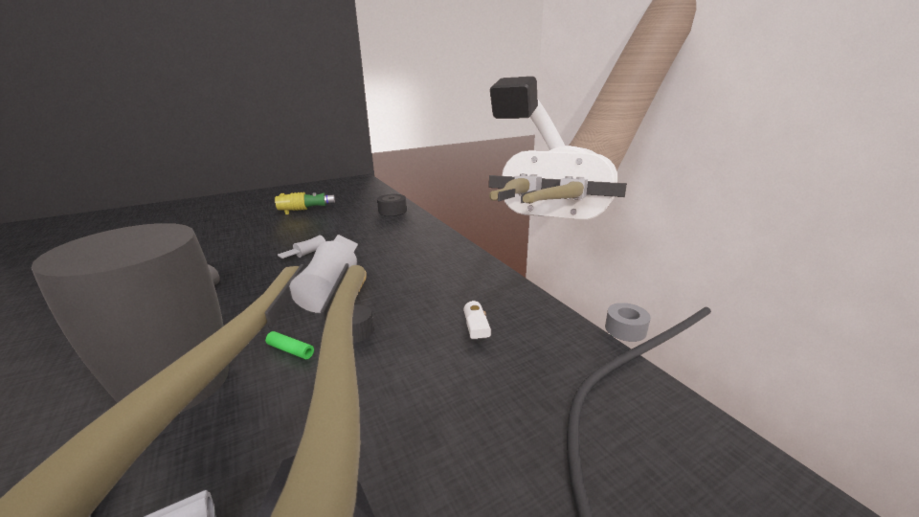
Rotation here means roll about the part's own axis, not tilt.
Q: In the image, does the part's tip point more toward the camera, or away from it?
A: Away

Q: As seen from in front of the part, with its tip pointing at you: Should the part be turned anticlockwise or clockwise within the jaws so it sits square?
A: Clockwise

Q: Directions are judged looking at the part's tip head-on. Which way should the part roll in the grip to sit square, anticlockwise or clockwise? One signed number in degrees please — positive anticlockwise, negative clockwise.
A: -30
